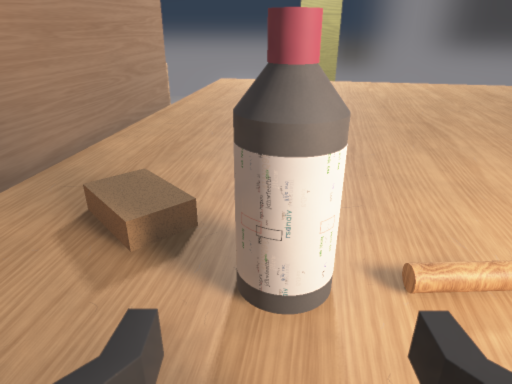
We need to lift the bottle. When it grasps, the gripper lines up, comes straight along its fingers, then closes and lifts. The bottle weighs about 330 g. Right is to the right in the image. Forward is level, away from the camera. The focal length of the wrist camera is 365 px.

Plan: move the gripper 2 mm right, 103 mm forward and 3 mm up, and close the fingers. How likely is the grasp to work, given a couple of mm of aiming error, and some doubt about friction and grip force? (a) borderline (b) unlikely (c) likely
a

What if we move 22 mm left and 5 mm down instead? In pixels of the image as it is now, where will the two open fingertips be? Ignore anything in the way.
(99, 344) and (346, 346)

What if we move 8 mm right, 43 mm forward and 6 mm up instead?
(202, 245) and (395, 246)
